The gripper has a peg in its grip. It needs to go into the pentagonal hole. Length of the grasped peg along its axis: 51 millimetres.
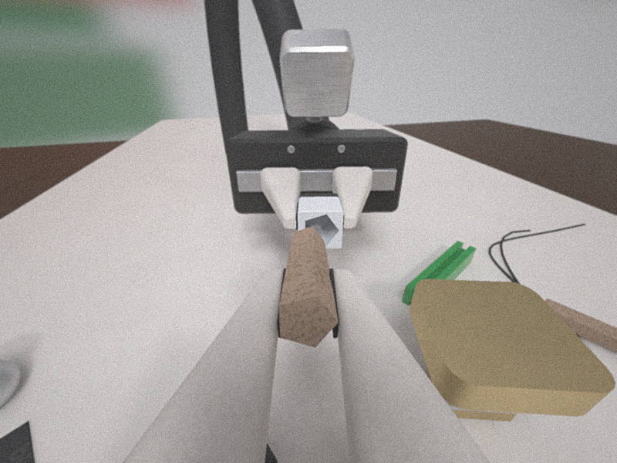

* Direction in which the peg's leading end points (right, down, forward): [0.00, -0.31, 0.95]
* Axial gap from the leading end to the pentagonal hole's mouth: 10.6 mm

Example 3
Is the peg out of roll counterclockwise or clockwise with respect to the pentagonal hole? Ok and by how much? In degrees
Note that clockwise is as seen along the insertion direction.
1° clockwise

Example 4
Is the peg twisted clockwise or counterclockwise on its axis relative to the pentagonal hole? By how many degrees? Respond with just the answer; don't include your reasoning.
1° clockwise
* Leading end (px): [307, 242]
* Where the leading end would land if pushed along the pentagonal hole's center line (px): [307, 230]
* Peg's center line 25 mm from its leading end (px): [306, 270]
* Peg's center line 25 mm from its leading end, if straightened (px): [306, 280]

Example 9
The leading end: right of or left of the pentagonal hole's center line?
Left

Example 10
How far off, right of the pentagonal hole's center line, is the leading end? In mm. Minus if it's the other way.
-5.7
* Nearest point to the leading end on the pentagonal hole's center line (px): [321, 242]

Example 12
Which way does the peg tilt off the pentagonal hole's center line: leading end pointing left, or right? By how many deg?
0°
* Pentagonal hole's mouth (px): [320, 230]

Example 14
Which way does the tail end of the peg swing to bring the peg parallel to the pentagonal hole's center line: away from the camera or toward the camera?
Away

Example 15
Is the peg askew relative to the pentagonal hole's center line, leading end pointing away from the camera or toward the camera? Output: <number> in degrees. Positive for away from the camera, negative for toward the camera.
9
